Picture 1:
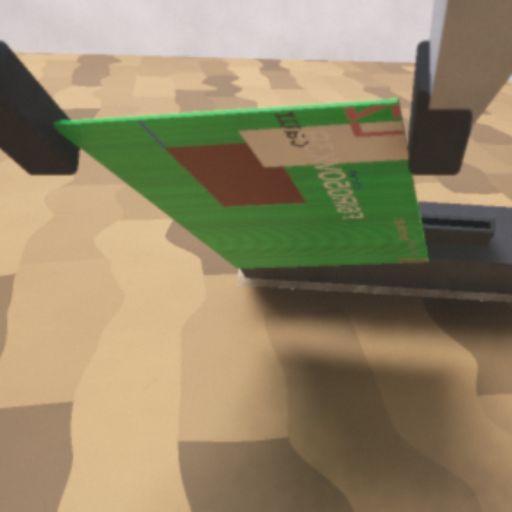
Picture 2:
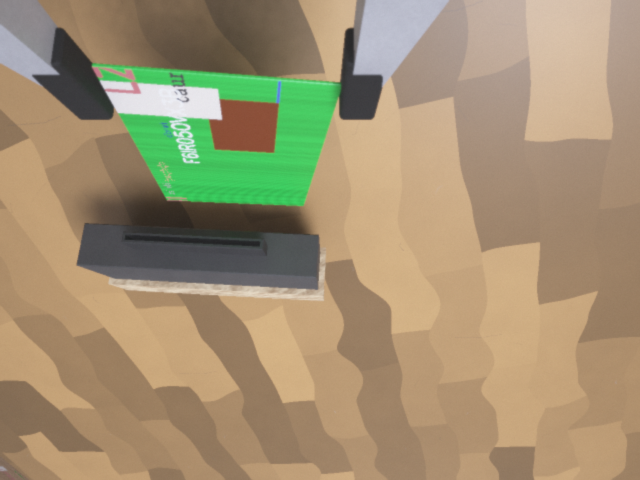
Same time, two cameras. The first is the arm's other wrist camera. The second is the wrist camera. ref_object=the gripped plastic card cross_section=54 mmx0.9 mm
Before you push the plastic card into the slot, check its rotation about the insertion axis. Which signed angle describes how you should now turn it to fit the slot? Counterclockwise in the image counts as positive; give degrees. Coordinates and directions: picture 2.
-3°
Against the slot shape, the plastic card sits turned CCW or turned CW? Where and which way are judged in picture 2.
CCW
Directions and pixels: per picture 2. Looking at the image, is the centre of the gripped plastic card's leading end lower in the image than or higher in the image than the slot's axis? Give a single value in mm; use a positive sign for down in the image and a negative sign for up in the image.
-14.7
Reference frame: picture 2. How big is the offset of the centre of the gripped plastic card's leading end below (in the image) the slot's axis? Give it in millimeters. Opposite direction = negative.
-14.7
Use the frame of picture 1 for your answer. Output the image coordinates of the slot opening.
(395, 219)
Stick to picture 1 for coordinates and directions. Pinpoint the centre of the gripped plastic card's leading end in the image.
(331, 264)
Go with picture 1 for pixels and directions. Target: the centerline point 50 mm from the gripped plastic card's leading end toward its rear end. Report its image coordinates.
(283, 199)
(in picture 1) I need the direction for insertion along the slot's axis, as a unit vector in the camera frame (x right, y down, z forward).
[-0.02, 0.16, 0.99]
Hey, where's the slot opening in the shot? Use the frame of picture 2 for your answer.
(192, 240)
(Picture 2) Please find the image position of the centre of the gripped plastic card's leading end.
(236, 202)
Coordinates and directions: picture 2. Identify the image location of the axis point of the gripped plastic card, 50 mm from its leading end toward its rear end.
(230, 147)
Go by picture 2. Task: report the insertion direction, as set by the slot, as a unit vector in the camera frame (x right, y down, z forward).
[0.02, 0.26, 0.96]
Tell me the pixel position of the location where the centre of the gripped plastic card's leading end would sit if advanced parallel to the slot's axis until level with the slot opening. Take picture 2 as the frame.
(238, 205)
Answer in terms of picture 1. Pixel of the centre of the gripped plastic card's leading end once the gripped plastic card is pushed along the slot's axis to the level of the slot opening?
(331, 268)
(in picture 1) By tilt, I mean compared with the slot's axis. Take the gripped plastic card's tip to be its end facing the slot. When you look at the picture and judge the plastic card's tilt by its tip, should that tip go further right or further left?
The tip should go further left.
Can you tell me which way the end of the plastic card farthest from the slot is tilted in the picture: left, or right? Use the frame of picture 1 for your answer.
Left
